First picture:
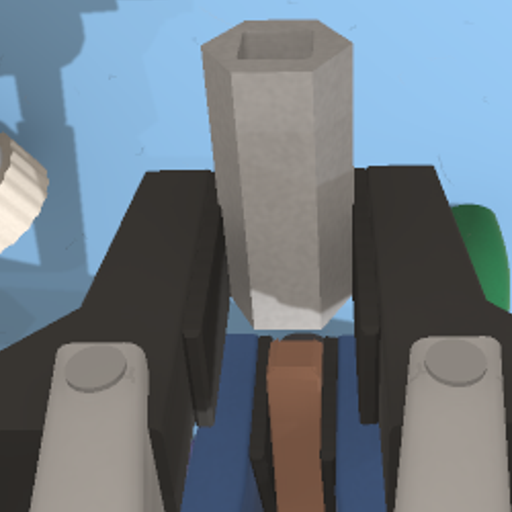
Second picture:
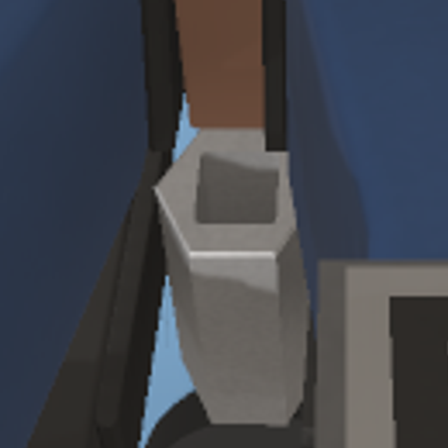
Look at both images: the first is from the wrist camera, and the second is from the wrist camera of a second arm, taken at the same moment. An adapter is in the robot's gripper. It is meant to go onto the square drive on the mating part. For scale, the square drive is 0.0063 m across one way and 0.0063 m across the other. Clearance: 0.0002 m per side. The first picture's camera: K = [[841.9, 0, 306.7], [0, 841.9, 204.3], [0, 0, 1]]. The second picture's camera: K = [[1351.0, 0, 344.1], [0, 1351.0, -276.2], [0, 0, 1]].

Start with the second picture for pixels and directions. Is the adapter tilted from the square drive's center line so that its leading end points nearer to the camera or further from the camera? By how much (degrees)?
0°
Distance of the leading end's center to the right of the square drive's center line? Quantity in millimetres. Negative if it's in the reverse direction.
-0.2
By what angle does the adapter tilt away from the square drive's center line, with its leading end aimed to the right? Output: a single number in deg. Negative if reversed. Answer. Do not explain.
0
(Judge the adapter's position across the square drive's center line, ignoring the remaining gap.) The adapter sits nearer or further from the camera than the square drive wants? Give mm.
Nearer, 1.1 mm.
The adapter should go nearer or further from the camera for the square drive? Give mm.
Further, 1.1 mm.
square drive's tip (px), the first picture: [294, 353]
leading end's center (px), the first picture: [291, 294]
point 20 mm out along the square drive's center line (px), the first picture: [287, 214]
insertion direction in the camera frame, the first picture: [0.03, 0.83, 0.56]
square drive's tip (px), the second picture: [233, 101]
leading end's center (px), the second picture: [237, 187]
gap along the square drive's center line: 10.0 mm
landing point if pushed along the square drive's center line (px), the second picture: [231, 114]
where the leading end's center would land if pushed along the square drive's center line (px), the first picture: [294, 360]
